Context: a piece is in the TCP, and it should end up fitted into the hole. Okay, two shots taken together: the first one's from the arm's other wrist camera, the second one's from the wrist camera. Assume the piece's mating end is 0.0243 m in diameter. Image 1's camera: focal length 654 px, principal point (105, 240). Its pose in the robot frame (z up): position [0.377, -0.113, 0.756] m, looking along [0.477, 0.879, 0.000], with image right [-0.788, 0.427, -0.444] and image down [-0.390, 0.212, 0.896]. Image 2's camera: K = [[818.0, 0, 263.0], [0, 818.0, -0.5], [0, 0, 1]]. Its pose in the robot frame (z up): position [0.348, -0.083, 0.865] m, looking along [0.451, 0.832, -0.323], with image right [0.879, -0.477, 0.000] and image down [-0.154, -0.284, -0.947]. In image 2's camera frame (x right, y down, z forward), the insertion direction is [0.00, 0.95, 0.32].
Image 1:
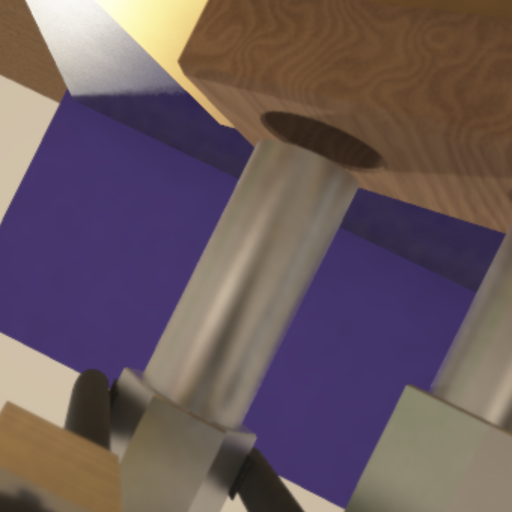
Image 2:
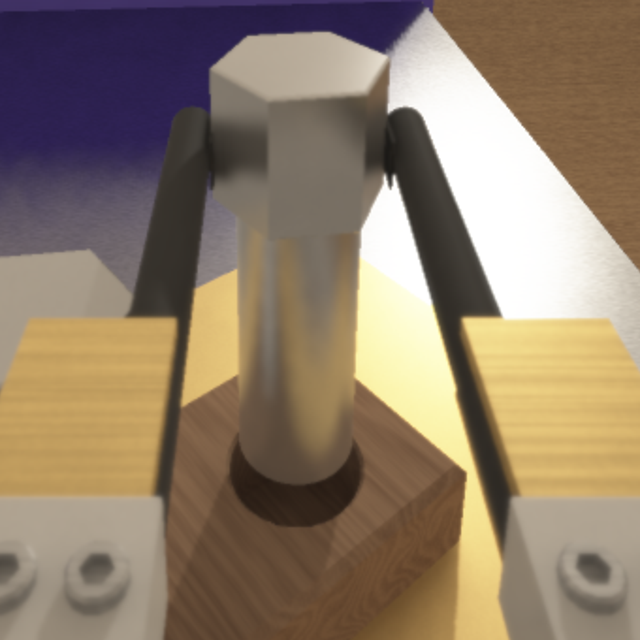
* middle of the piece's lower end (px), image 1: (307, 164)
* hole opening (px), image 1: (321, 143)
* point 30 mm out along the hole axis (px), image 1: (261, 264)
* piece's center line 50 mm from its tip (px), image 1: (209, 362)
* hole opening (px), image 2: (295, 463)
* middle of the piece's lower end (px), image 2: (295, 434)
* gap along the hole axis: 5 mm
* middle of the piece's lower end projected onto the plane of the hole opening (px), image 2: (295, 452)
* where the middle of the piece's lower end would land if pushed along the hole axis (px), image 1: (316, 144)
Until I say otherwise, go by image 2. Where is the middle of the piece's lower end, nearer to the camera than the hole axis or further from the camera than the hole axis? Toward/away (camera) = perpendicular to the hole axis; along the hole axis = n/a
further
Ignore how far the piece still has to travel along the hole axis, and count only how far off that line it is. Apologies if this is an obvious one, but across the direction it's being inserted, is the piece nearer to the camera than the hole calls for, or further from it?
further
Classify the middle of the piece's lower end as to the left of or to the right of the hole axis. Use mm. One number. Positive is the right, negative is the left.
0
